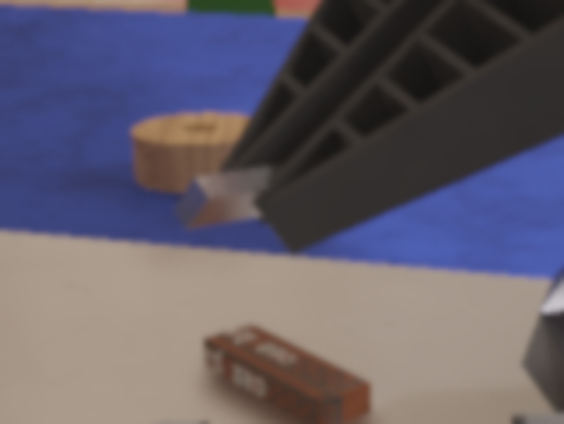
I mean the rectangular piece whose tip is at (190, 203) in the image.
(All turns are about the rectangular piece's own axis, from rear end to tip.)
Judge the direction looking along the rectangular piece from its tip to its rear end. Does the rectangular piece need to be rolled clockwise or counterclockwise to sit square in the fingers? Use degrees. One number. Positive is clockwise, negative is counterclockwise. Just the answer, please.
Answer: -18

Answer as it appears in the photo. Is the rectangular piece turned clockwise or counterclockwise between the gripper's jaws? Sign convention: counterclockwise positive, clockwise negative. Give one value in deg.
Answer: -18
